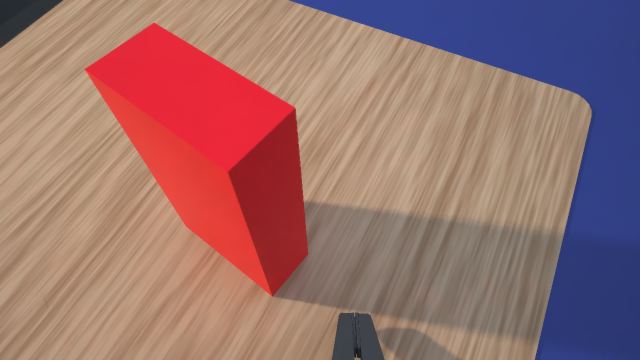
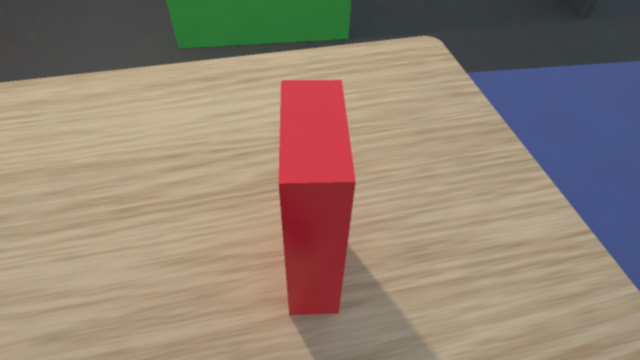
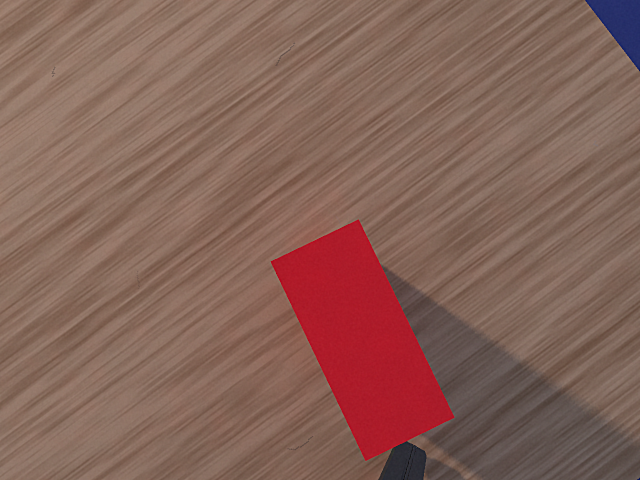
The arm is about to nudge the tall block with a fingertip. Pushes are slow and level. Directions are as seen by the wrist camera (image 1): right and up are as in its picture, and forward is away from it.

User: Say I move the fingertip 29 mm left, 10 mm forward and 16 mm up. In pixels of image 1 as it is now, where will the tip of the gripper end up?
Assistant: (279, 268)

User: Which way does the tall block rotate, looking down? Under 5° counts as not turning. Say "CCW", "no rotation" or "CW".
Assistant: no rotation

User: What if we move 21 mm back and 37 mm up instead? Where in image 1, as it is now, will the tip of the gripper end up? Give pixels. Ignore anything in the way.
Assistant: (359, 223)

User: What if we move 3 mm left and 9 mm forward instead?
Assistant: (345, 309)

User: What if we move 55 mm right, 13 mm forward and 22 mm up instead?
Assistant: (489, 252)

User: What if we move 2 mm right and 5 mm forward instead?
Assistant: (358, 313)

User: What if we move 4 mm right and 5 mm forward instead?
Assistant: (364, 313)
